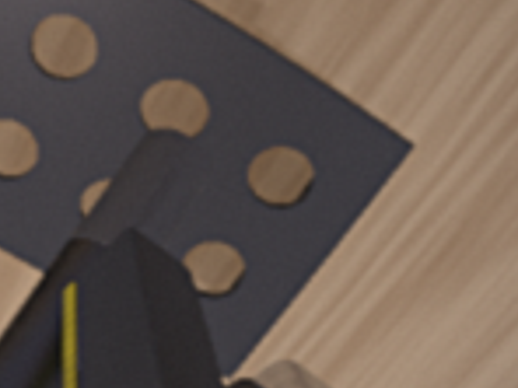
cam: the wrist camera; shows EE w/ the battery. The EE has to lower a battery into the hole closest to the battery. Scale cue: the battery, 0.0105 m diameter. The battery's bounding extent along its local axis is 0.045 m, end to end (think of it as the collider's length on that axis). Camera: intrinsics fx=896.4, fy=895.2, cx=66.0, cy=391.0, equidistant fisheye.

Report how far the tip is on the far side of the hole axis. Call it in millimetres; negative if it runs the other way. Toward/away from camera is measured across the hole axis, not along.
-3

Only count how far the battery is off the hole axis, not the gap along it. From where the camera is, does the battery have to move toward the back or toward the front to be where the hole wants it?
back

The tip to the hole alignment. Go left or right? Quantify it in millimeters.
2 mm left

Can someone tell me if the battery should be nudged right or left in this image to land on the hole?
It should be nudged left.

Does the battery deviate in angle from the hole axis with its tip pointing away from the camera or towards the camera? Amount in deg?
30° towards

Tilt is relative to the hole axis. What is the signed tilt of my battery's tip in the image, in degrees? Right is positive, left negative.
17°

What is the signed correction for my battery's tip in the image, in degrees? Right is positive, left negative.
-17°

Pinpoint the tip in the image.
[177, 155]

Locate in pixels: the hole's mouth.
[174, 112]

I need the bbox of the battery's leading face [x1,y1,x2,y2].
[143, 126, 211, 183]

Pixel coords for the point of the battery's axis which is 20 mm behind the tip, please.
[105, 260]

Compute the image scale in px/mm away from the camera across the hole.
5.8

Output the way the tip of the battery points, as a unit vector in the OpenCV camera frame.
[0.50, -0.78, 0.38]

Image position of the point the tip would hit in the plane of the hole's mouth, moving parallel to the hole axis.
[188, 99]
